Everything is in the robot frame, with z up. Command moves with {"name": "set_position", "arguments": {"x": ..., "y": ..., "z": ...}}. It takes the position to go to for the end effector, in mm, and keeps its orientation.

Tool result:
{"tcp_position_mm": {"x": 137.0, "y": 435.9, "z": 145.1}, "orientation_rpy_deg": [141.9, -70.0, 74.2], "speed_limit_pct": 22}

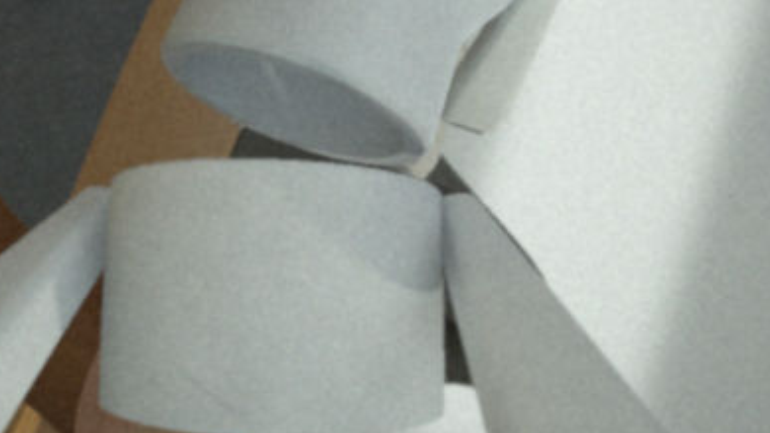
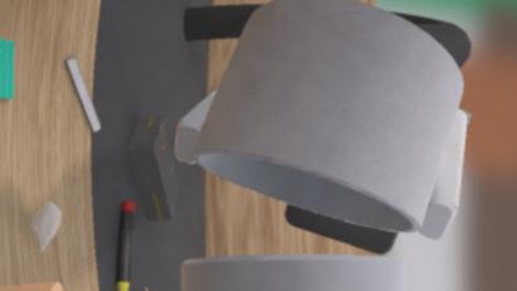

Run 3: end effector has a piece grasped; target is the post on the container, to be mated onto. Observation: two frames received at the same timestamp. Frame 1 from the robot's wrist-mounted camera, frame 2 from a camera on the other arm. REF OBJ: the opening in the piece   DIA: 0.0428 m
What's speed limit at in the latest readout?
22%
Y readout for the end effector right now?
435.9 mm
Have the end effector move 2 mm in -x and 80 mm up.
{"name": "set_position", "arguments": {"x": 135.0, "y": 435.9, "z": 225.1}}
